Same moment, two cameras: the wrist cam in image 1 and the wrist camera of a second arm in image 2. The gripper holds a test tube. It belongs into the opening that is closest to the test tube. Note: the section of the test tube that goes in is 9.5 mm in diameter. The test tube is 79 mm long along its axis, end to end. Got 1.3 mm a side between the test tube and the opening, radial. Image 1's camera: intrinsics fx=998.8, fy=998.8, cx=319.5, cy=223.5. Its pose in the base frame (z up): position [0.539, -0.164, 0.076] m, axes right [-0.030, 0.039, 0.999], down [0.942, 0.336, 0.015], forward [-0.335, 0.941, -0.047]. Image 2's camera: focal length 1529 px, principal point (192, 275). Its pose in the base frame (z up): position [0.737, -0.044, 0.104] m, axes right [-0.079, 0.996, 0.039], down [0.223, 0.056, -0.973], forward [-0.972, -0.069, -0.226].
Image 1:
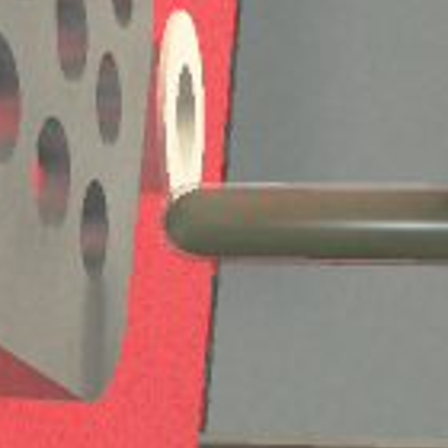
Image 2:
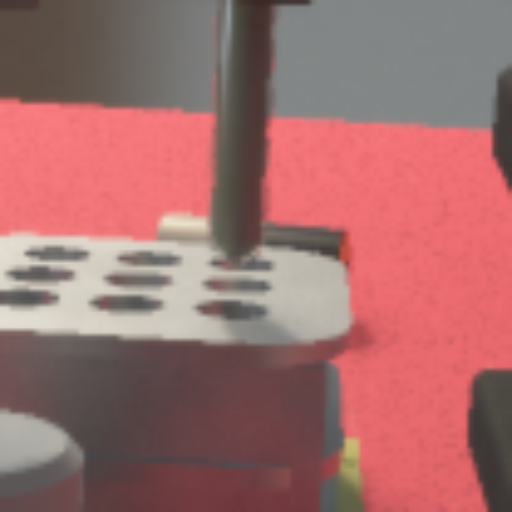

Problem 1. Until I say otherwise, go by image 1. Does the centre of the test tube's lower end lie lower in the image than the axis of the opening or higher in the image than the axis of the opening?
higher
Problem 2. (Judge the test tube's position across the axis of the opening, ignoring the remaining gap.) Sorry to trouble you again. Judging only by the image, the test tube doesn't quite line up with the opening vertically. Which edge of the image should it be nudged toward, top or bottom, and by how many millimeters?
Bottom, 1.1 mm
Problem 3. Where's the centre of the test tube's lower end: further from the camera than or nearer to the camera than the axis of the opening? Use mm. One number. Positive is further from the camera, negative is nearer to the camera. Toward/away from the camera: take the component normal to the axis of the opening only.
0.5
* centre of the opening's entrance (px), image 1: (95, 230)
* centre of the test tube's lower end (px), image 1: (159, 222)
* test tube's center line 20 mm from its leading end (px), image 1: (328, 224)
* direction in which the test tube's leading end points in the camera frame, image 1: [-1.00, -0.01, 0.05]
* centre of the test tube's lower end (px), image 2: (235, 262)
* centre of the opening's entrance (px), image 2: (231, 309)
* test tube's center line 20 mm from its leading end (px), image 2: (240, 137)
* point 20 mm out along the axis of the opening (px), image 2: (237, 186)
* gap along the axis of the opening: 7.5 mm
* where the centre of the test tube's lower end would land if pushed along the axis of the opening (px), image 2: (233, 308)
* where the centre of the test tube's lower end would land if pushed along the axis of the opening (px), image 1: (96, 221)
